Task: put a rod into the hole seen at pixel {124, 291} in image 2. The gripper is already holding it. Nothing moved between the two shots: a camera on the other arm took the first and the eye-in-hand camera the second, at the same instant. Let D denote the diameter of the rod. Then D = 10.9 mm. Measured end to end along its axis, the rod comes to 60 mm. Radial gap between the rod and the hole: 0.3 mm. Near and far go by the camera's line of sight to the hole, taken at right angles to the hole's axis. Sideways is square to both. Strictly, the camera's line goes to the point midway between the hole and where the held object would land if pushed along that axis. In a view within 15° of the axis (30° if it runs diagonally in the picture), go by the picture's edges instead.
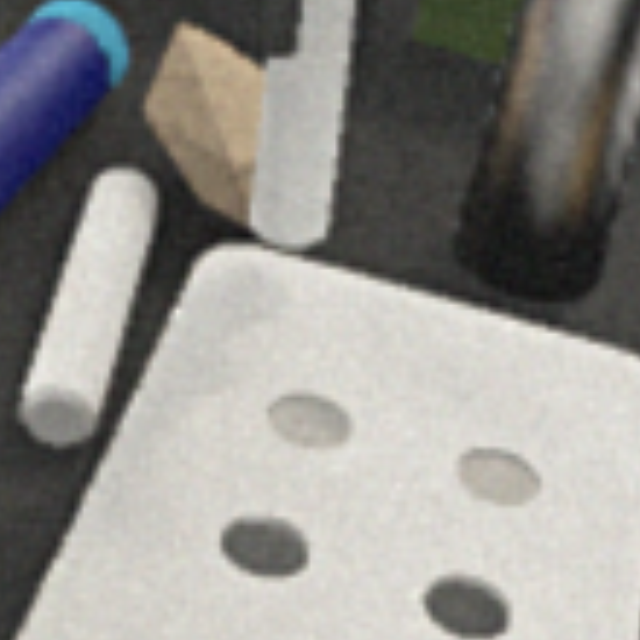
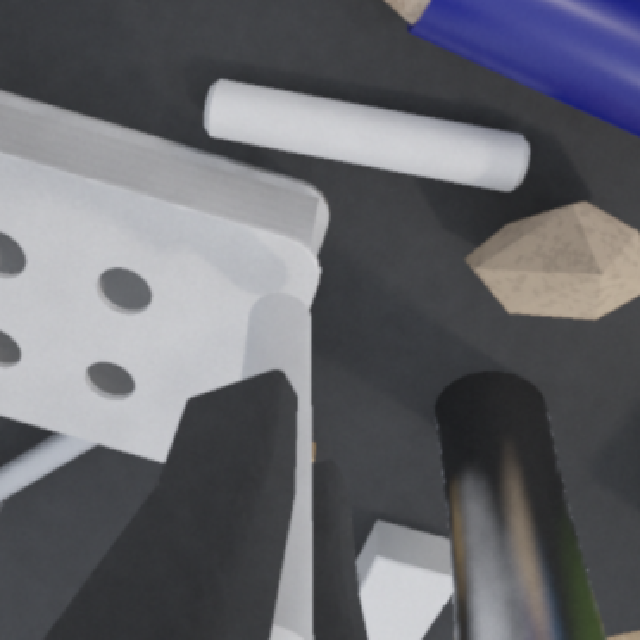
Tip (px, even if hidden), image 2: x=279, y=314
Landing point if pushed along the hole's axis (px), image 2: x=285, y=291
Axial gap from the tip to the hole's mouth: 7.1 mm

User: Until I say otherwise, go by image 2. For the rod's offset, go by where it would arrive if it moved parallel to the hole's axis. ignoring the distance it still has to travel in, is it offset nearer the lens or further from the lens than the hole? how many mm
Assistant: nearer the lens, 15.0 mm

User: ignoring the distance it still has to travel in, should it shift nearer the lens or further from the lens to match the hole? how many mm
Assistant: further from the lens, 15.0 mm

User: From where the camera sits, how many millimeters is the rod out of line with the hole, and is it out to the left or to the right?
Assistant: 28.4 mm, to the right

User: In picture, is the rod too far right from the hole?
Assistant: Yes
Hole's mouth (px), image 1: x=310, y=420

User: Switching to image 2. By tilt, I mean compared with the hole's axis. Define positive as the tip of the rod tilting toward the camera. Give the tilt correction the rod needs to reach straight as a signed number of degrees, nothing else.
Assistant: 6

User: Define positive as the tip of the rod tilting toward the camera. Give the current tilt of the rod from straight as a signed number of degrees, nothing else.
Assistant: -6
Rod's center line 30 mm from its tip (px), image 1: x=310, y=35
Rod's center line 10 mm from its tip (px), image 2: x=277, y=349
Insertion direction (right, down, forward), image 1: [-0.05, 0.79, 0.61]
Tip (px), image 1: x=286, y=233
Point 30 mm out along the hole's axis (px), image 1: x=357, y=232
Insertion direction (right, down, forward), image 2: [0.14, -0.51, 0.85]
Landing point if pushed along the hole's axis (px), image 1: x=278, y=273

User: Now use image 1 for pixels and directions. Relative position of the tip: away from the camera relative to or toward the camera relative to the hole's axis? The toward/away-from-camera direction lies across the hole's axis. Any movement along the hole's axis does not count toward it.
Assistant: Away

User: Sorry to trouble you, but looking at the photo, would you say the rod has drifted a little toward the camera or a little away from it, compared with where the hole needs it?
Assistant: away
